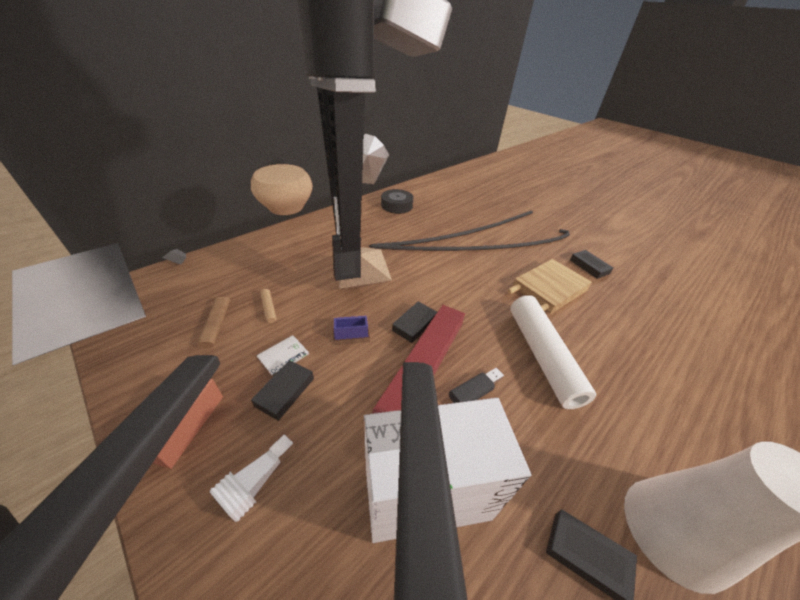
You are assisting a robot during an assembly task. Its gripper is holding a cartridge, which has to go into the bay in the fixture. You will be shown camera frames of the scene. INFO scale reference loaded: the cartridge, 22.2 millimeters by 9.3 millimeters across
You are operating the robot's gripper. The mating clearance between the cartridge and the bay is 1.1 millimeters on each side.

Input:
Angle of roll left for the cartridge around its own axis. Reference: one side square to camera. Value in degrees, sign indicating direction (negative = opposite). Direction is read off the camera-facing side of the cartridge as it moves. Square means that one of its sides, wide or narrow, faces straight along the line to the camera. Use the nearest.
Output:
-13
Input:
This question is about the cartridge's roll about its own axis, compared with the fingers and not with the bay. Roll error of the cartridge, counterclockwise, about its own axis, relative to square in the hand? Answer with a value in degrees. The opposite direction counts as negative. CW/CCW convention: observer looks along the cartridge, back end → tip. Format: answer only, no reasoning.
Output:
0
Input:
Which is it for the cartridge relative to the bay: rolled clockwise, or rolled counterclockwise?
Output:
Counterclockwise
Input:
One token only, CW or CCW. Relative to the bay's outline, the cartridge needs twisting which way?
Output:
CW
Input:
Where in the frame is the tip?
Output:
(347, 276)
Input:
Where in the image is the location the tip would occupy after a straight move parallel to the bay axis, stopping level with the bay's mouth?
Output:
(348, 300)
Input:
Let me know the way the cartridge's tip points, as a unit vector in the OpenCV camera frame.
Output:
[-0.08, 0.80, 0.59]
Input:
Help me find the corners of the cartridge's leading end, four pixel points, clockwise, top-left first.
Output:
(334, 275), (357, 272), (360, 277), (336, 280)
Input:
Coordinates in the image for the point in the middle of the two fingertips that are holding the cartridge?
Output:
(348, 245)
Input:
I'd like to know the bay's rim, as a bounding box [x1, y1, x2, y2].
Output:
[336, 317, 365, 327]
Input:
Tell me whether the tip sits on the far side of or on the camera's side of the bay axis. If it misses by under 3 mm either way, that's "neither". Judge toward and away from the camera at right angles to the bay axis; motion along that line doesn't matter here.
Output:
Far side
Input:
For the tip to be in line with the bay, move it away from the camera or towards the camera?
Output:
Towards
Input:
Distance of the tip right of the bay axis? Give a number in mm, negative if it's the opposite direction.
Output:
-0.4
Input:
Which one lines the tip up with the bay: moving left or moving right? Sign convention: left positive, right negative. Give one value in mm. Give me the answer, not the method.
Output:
-0.4
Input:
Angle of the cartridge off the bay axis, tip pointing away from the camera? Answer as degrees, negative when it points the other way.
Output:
3
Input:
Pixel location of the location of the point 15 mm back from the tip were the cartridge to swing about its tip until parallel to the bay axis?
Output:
(346, 261)
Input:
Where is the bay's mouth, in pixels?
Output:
(350, 322)
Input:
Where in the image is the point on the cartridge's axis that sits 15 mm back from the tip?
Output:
(346, 262)
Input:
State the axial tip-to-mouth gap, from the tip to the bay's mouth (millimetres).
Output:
25.2
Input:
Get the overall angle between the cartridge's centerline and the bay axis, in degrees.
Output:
4
